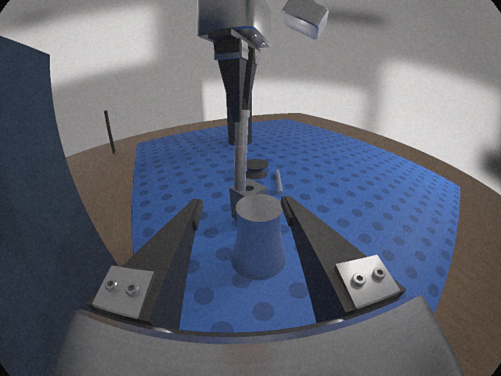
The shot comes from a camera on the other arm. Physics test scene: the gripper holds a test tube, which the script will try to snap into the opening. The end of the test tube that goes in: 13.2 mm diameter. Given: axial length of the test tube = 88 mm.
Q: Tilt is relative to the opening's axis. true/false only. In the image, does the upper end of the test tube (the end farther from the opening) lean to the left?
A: false
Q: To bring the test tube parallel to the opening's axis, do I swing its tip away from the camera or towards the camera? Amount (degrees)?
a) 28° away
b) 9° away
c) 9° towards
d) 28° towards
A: b
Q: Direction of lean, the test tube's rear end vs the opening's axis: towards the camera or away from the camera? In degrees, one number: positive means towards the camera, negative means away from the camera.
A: -9
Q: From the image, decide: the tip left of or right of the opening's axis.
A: Left
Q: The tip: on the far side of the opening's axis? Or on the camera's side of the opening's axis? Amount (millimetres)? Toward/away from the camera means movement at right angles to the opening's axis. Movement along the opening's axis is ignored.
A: Unclear from this view: somewhere between 34.0 mm to the camera's side and 22.0 mm to the camera's side. A closer look or another angle would help.
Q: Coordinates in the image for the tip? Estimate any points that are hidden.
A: (239, 190)
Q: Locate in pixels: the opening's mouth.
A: (248, 188)
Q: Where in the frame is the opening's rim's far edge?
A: (248, 185)
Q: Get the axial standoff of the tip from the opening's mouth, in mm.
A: 12.8
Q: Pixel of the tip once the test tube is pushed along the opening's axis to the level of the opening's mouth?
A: (239, 199)
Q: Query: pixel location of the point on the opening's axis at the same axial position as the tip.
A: (248, 179)
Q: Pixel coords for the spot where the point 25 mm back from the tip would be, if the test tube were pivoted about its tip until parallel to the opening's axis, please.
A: (238, 170)
